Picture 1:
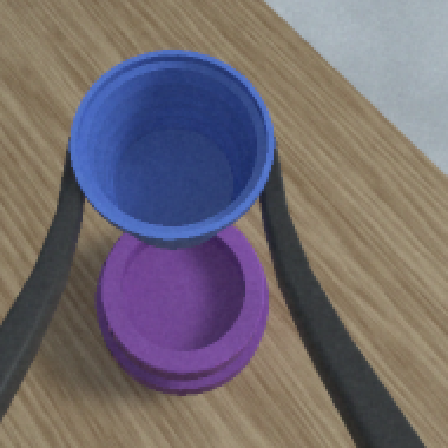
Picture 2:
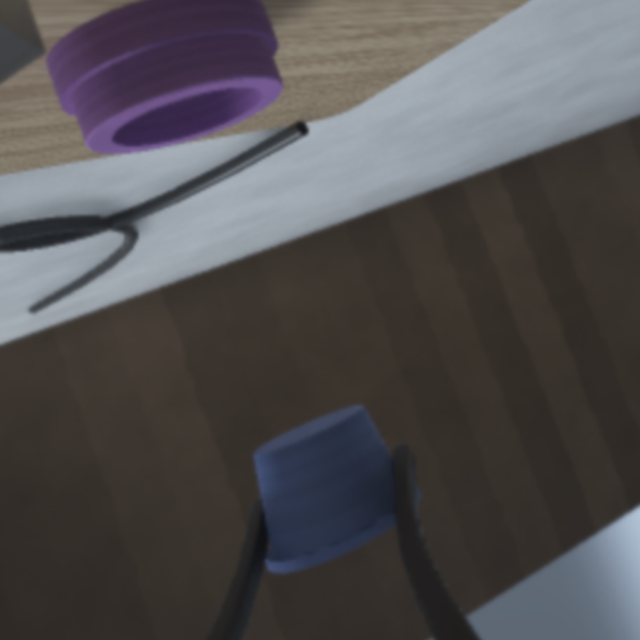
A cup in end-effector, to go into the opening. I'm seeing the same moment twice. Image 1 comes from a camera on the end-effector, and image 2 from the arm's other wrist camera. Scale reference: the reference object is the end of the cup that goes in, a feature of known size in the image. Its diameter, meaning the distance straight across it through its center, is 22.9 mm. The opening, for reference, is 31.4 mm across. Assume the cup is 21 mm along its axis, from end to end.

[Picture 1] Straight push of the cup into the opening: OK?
Not yet. Tilt the cup's rear end 3 deg away from the camera, pivoting on its leading end. Then slide it straight in.
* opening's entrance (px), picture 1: (182, 285)
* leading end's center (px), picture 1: (174, 185)
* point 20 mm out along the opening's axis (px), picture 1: (182, 259)
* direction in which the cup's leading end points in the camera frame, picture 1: [0.02, 0.53, 0.85]
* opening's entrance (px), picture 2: (189, 117)
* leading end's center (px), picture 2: (309, 428)
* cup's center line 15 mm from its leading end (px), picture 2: (335, 501)
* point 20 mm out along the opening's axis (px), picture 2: (222, 207)
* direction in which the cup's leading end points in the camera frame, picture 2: [-0.37, -0.92, 0.11]
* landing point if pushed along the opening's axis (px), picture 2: (193, 113)
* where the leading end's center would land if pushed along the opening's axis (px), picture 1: (175, 294)
